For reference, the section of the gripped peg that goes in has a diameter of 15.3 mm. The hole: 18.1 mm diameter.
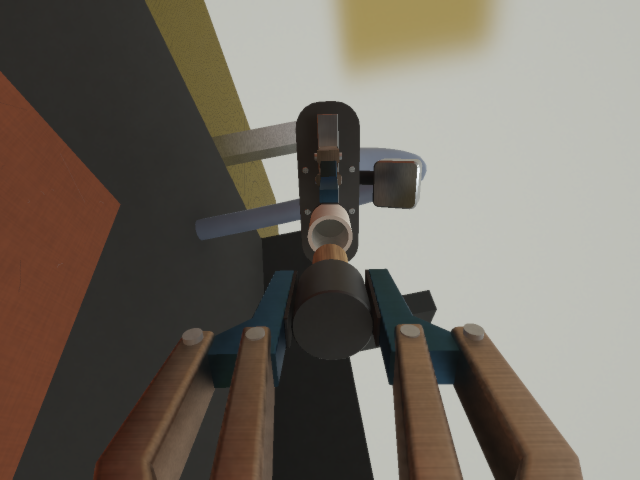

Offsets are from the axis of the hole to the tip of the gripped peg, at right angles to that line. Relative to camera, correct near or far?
Near
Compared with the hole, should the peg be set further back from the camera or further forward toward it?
Further forward
